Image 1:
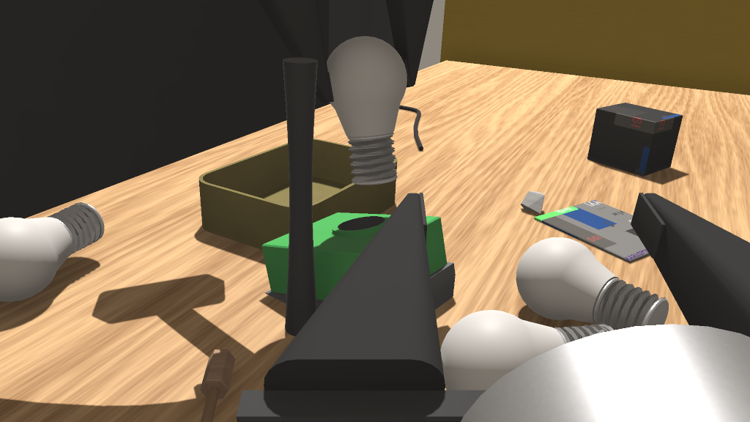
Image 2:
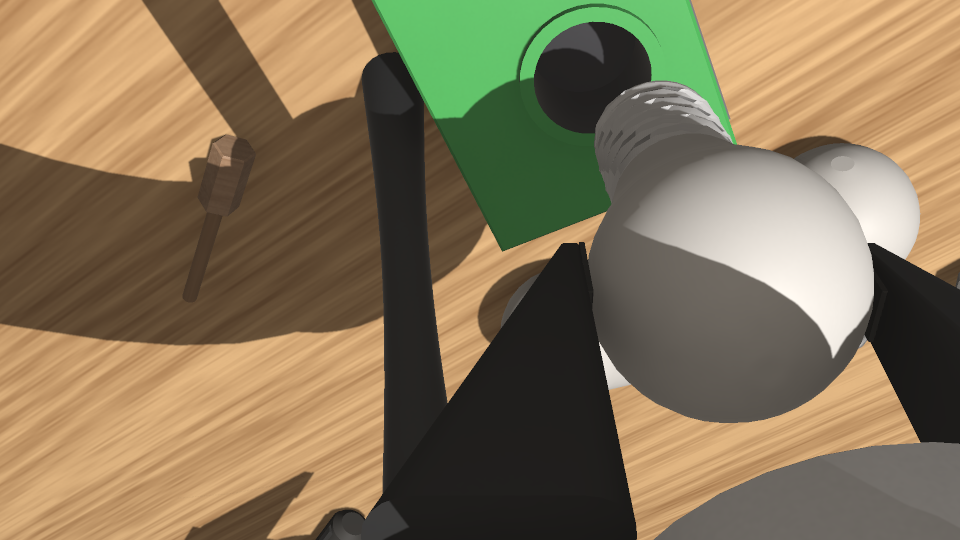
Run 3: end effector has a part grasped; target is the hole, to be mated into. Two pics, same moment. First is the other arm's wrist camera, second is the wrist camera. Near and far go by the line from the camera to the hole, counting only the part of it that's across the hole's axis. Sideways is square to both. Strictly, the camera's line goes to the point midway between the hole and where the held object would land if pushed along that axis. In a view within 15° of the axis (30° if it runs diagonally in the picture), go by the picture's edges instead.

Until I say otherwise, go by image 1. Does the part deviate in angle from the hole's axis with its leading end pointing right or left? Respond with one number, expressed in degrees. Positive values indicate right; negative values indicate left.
-4
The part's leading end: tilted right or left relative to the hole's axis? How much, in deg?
Left, 4°
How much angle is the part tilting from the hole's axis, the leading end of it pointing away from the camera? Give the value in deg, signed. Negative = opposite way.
0
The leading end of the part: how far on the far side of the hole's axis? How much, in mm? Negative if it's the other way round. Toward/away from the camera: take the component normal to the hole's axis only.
+1
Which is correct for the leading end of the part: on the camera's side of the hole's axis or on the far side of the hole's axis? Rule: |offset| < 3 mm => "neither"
neither
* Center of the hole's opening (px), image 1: (361, 223)
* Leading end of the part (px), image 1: (374, 180)
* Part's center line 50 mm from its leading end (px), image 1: (365, 88)
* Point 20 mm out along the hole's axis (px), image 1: (355, 188)
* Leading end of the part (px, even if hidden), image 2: (653, 135)
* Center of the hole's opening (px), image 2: (592, 79)
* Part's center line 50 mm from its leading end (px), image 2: (717, 269)
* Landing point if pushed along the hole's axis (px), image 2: (637, 94)
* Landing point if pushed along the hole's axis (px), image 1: (381, 219)
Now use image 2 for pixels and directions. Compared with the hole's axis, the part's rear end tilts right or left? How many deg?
Right, 3°
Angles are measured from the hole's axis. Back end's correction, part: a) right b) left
b
